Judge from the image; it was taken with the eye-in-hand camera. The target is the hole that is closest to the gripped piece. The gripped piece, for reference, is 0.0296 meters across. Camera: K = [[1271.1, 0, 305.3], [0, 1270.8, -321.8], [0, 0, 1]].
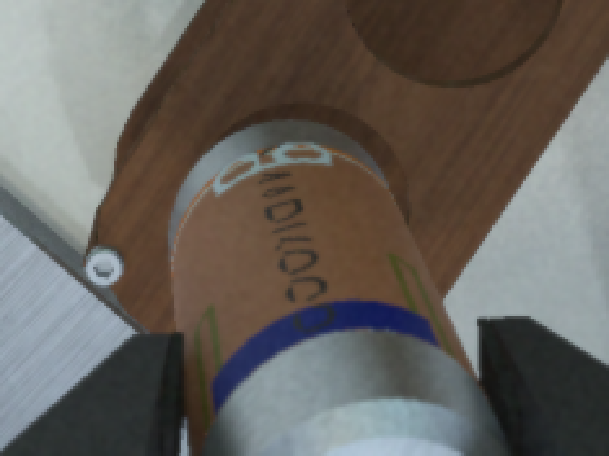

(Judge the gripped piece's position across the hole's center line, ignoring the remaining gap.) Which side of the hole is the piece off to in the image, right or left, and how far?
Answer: Left, 3 mm

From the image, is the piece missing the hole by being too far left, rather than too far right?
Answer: Yes

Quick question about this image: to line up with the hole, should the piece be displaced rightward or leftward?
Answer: It should be displaced rightward.

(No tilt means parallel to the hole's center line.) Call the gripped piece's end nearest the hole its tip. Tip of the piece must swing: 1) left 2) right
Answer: 2

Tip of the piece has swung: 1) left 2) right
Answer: 1

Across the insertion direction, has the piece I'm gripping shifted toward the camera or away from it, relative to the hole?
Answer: It has shifted toward the camera.

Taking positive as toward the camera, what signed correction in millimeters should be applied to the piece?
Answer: -4 mm

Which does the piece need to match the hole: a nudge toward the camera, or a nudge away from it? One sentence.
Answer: It needs a nudge away from the camera.
